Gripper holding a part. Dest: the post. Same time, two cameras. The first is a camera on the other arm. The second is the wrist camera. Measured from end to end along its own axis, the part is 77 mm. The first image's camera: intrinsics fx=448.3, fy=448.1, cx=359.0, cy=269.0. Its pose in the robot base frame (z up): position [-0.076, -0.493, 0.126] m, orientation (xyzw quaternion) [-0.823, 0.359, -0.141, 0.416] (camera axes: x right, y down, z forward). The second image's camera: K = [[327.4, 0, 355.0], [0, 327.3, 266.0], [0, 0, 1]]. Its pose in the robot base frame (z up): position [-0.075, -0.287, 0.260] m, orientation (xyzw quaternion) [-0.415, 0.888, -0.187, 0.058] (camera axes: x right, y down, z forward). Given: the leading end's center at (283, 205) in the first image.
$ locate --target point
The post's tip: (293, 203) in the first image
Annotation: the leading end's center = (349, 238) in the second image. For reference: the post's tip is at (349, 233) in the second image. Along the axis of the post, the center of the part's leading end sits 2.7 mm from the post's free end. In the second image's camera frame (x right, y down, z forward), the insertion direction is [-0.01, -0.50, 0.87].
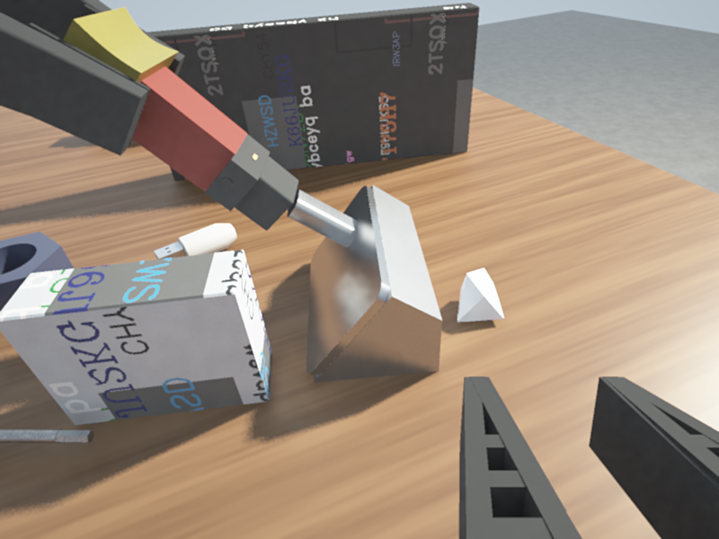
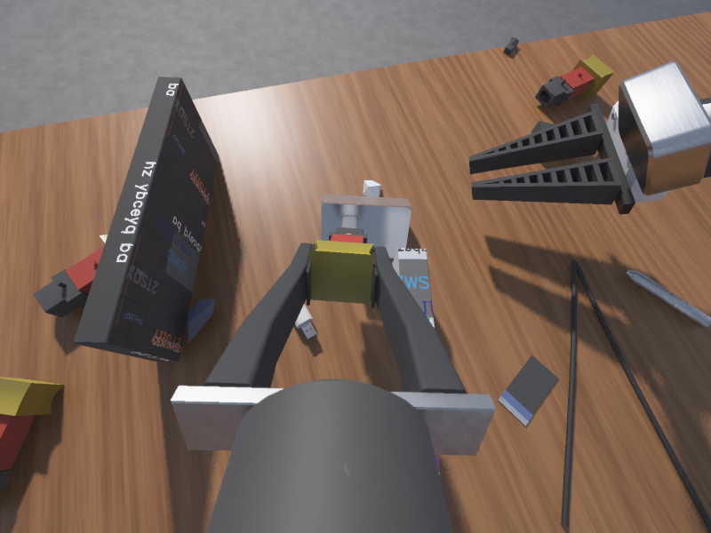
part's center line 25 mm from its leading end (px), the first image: (226, 161)
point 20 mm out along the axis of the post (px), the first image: (243, 177)
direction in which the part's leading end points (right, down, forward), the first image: [0.73, 0.56, 0.40]
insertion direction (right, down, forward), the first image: [0.83, 0.41, 0.38]
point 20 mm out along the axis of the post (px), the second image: (349, 245)
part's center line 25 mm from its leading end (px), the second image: (347, 248)
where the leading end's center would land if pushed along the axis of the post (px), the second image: (349, 236)
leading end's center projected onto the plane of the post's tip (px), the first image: (289, 208)
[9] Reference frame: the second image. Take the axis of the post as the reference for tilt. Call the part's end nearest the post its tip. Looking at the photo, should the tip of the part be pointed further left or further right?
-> It should be pointed further left.
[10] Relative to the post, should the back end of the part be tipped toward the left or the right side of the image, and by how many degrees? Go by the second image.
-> Toward the right side, 3 degrees
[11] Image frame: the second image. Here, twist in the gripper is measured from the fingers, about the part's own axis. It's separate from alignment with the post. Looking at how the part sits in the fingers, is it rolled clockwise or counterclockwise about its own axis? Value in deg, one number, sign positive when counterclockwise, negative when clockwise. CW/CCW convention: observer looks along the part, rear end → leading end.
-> 0
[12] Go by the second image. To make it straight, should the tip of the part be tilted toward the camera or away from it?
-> The tip should be tilted 10° toward the camera.
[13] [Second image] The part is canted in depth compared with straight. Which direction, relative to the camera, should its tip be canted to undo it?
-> Toward the camera
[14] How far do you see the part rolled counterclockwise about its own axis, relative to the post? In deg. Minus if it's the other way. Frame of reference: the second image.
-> 0
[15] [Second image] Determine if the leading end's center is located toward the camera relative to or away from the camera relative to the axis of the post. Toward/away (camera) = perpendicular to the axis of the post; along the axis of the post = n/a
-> away
